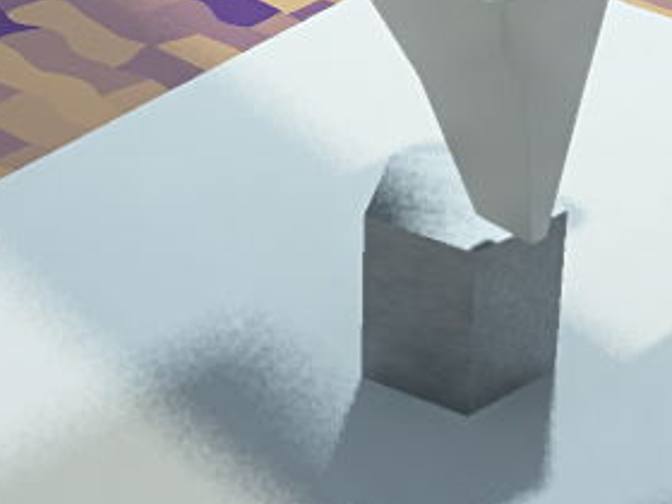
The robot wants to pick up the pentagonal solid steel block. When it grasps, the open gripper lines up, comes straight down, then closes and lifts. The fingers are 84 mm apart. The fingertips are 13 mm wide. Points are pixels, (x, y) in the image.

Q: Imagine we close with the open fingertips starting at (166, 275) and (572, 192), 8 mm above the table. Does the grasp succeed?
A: No
